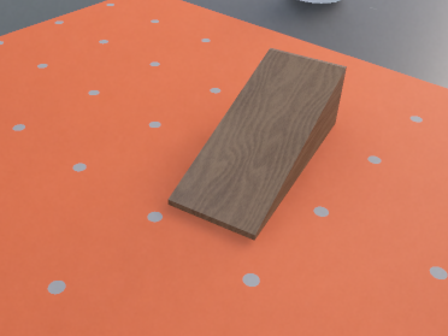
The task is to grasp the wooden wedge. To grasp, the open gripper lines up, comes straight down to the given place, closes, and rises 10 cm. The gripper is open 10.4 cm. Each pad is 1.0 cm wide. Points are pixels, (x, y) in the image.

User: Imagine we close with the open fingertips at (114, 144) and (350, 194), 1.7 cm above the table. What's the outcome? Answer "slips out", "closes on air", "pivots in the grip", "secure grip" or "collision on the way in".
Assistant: closes on air
